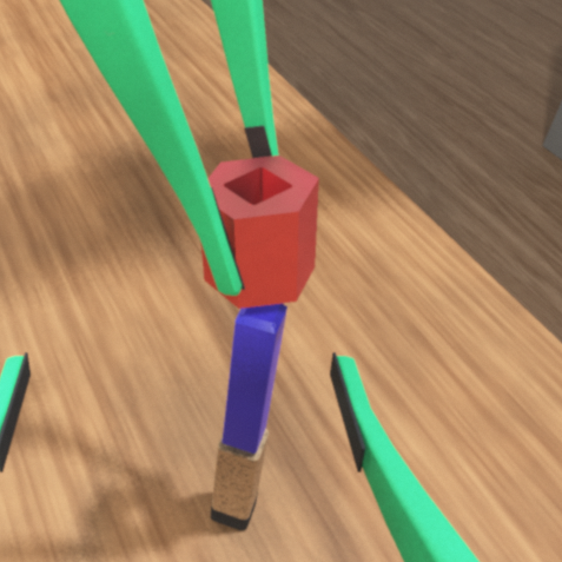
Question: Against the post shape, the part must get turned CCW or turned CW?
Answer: CCW
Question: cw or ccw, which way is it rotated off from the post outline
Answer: cw
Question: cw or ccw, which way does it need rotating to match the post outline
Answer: ccw
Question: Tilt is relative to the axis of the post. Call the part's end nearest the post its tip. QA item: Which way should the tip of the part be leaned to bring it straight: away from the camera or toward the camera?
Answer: The tip should be leaned 2° away from the camera.
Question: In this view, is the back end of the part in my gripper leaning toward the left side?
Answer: Yes
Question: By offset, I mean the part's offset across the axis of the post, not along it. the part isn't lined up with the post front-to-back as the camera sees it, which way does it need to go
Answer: forward, toward the camera
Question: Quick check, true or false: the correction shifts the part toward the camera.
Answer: True
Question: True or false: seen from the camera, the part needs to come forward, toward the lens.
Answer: True
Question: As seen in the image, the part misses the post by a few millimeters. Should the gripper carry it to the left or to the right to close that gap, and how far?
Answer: To the right, 2.1 mm
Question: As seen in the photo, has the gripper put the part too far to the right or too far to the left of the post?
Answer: It has put it too far to the left.
